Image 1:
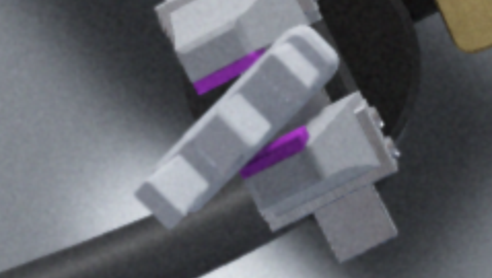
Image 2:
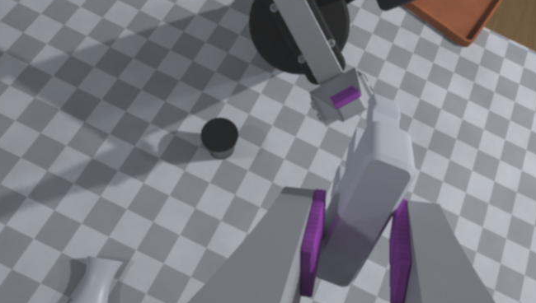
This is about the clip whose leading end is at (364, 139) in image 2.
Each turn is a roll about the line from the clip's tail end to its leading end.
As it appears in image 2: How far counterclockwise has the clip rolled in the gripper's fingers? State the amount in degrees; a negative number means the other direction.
-18.0
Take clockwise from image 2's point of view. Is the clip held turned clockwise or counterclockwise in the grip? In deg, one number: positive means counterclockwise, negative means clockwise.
-18.0
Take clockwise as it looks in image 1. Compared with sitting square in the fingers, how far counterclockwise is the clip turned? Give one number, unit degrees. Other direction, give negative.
18.0
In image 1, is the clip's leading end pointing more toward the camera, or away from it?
toward
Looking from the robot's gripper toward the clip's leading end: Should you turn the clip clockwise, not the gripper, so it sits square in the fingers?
no
